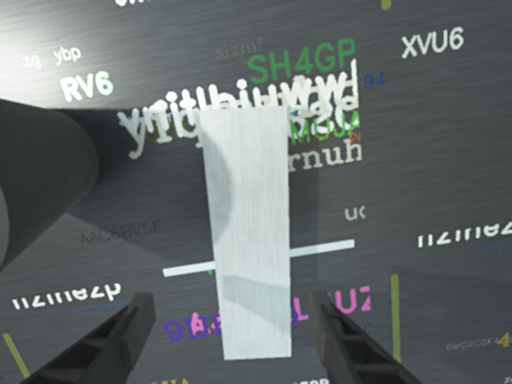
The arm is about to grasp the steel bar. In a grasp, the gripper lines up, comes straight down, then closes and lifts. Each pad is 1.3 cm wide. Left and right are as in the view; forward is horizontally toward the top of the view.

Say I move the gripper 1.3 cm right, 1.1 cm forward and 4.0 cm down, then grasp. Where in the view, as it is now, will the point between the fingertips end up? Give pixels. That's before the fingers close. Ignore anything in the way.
[258, 243]

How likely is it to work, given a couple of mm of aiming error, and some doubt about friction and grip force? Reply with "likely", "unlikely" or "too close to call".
likely

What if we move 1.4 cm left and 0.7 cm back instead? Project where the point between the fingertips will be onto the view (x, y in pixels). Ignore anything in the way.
[203, 319]
